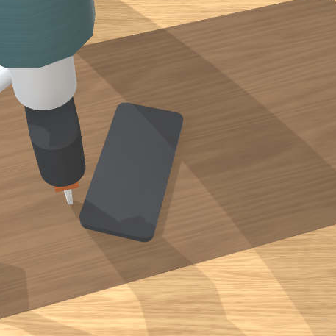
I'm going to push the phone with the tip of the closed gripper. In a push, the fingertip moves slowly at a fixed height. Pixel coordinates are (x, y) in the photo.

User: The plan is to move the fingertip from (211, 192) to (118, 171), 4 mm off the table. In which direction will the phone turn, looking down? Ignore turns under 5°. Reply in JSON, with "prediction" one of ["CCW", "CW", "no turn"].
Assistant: {"prediction": "CW"}
